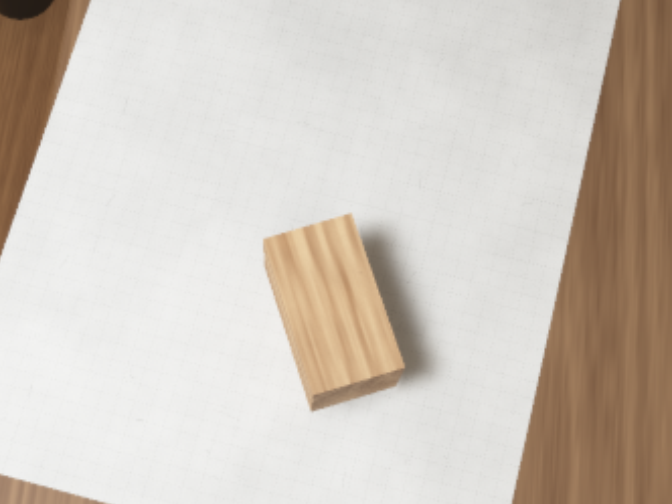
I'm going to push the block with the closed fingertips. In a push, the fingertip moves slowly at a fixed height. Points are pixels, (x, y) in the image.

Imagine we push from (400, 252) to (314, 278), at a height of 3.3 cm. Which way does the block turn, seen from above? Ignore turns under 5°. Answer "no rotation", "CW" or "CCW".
CCW
